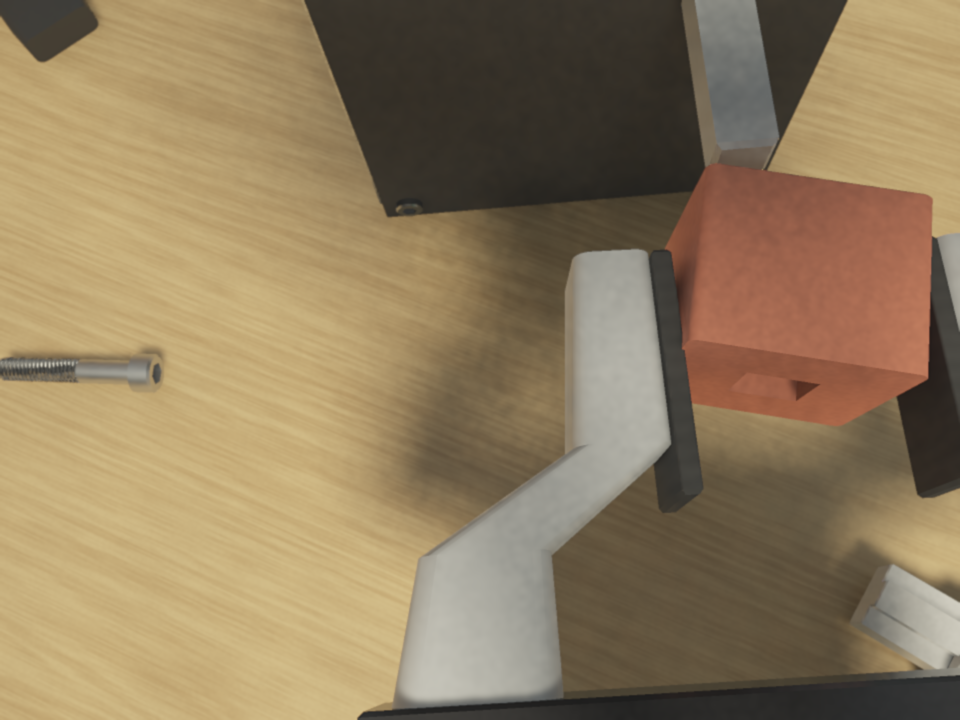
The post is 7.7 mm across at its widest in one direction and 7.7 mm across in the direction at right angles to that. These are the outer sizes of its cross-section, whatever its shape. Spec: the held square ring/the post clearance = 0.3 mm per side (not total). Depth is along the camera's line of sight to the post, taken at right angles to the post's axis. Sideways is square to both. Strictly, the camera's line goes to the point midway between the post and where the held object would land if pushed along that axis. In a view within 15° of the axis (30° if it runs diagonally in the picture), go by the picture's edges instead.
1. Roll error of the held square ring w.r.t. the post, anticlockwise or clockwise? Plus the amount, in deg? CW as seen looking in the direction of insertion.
4° clockwise

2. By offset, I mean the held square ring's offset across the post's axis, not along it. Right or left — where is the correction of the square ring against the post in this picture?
Left

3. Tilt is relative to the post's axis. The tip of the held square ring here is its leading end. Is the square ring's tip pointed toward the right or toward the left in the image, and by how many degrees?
Toward the right, 12°

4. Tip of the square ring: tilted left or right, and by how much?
Right by 12°

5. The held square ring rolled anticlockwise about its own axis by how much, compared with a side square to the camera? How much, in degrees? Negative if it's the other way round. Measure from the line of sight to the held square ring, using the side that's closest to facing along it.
-16
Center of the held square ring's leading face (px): (784,225)
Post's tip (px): (742,160)
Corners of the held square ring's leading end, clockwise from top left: (708,160), (937,194), (847,277), (663,249)
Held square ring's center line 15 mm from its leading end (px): (776,339)
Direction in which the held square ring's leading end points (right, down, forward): [0.16, -0.95, 0.27]
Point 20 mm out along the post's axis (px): (765,306)
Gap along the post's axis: 10.1 mm
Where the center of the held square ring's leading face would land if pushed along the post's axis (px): (772,152)
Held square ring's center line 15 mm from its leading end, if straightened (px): (804,339)
